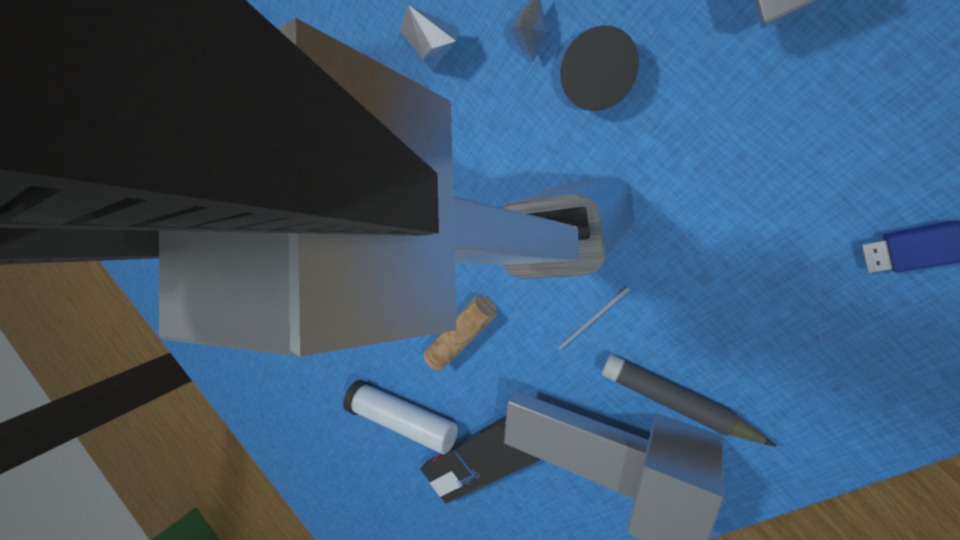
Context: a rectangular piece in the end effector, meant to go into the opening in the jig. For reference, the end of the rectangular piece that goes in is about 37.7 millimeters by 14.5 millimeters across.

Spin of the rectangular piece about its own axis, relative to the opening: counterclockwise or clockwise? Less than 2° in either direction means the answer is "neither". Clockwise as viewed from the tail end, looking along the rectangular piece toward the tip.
neither

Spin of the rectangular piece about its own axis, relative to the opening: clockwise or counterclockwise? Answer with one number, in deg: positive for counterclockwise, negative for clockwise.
0

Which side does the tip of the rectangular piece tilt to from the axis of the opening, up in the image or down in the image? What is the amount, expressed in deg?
16° down

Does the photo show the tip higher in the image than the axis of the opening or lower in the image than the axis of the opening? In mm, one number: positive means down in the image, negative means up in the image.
6

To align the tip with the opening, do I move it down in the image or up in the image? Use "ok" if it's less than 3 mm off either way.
up

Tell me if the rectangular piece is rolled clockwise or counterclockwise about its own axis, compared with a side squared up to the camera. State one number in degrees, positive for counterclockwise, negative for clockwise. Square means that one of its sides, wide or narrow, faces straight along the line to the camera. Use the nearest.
11

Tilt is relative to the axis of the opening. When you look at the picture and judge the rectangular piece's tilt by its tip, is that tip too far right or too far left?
The tip is too far right.

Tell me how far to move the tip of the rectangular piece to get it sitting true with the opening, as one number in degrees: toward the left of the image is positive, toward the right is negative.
8°
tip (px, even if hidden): [538, 246]
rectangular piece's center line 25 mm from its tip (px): [509, 243]
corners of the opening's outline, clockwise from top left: [508, 215], [586, 205], [590, 239], [513, 246]
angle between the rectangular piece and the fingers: 0°
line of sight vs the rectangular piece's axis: 27°
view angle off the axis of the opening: 23°
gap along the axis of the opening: 15 mm
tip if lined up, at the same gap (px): [536, 233]
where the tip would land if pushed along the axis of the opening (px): [549, 239]
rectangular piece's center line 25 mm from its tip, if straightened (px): [515, 262]
